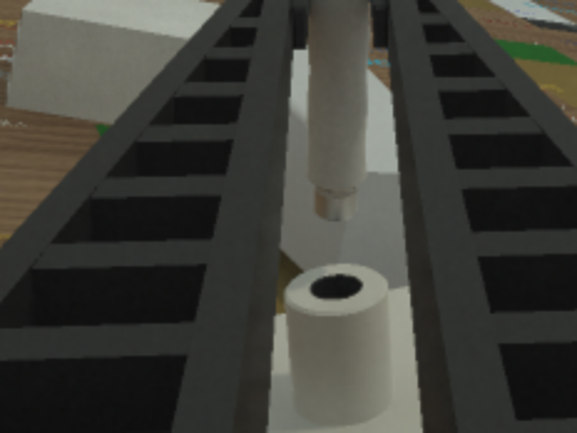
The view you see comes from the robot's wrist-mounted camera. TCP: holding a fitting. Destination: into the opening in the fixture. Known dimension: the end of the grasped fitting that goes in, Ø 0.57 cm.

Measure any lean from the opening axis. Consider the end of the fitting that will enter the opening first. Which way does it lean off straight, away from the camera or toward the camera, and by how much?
Away from the camera, 9.2°
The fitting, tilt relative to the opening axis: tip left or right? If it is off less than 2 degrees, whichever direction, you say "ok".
left
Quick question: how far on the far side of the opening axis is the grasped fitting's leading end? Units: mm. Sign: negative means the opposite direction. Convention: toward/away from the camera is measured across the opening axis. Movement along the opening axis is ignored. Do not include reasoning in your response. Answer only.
+4.6
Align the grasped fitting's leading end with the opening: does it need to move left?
yes
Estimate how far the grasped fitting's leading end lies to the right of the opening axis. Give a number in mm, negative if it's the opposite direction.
+0.6
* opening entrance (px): (336, 286)
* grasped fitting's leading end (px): (335, 209)
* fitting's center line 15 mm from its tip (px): (337, 107)
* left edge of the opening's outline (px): (310, 289)
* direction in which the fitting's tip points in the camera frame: [-0.04, 0.94, 0.33]
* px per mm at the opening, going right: 7.9
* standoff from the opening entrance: 8.4 mm
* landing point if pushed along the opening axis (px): (339, 269)
